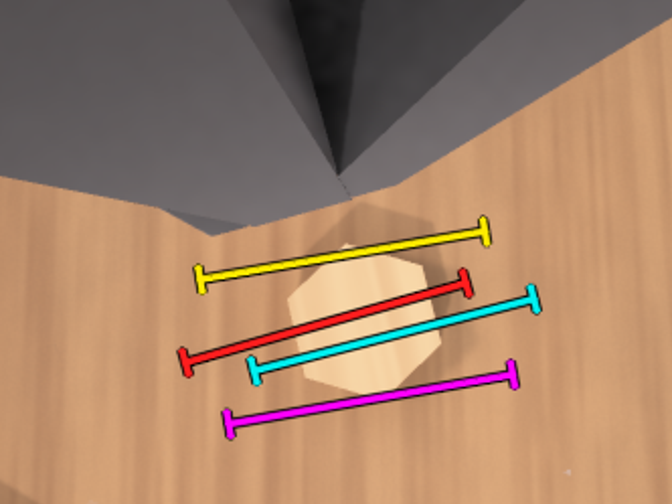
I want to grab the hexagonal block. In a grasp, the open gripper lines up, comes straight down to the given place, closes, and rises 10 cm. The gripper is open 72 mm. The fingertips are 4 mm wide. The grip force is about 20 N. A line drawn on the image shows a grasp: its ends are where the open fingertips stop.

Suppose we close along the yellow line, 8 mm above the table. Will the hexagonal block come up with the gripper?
No
